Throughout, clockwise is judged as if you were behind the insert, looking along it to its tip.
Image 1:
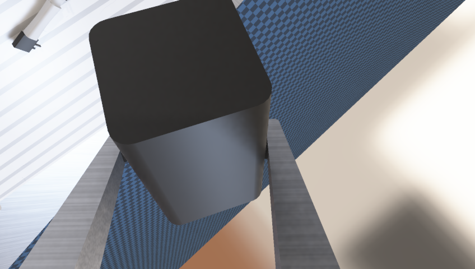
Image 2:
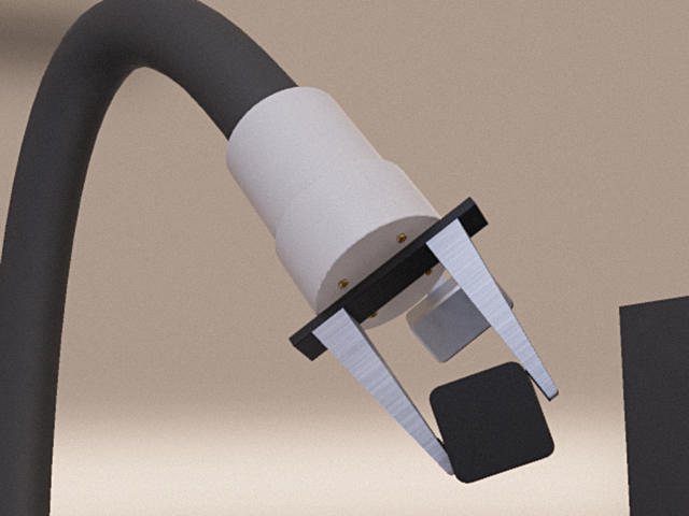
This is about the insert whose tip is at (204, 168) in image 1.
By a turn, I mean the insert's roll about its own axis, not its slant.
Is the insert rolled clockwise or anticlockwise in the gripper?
Anticlockwise
